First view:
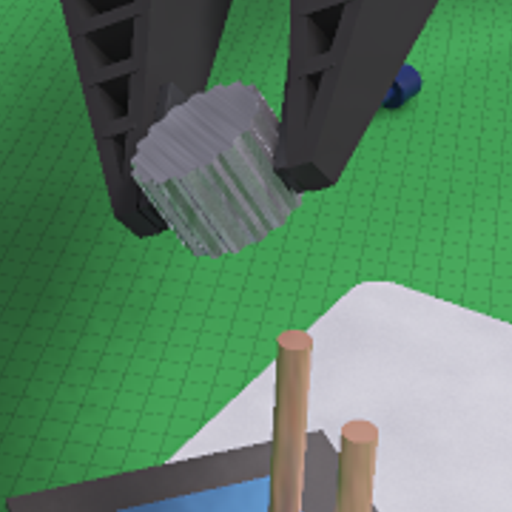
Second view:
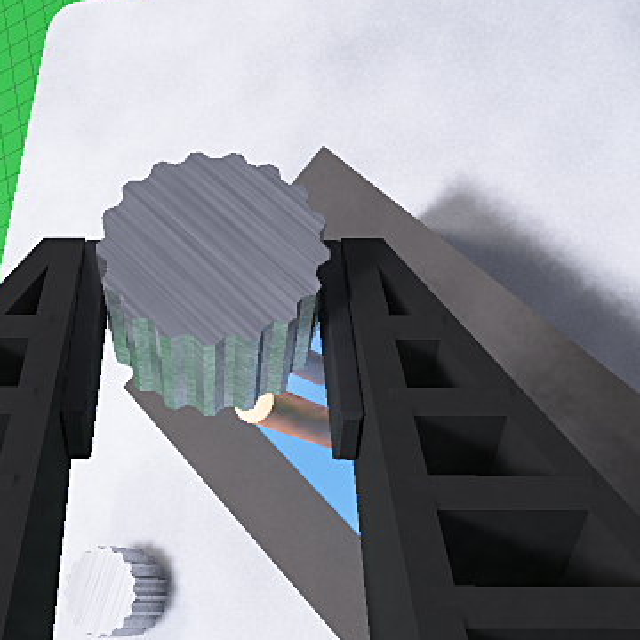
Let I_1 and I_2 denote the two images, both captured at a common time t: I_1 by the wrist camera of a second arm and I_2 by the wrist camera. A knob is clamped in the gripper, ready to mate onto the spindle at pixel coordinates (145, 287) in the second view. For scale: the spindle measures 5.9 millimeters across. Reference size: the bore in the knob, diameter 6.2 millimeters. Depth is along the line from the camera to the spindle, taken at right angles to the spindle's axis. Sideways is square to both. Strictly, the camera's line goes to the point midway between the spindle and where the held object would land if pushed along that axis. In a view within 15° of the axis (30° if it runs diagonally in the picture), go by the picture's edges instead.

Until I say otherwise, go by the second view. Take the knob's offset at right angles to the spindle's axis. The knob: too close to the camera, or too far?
Too close

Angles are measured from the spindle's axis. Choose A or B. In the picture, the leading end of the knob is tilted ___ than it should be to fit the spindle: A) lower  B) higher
A

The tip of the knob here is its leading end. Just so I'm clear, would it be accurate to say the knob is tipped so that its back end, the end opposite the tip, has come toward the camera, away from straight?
Yes
